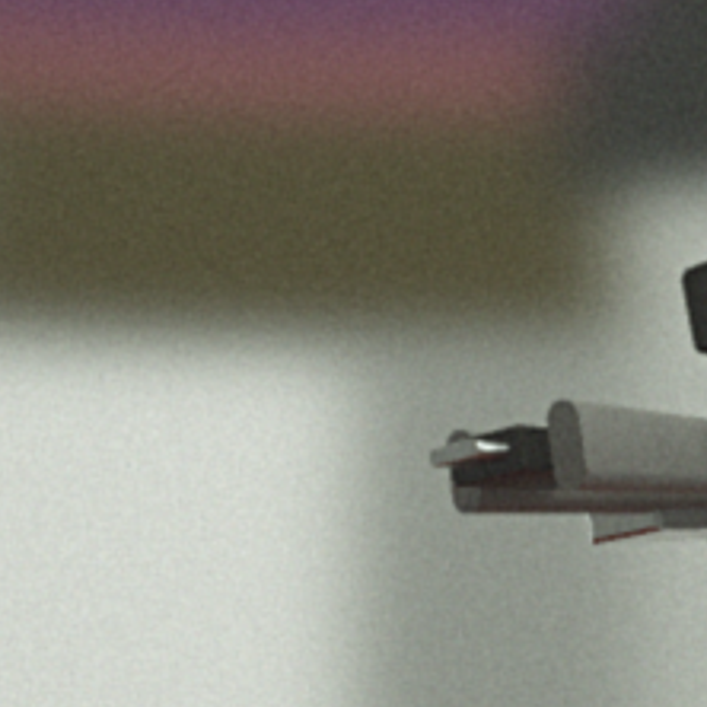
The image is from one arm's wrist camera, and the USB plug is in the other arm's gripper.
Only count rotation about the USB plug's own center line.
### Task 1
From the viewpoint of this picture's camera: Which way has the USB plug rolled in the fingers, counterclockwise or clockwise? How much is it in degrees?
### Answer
0°
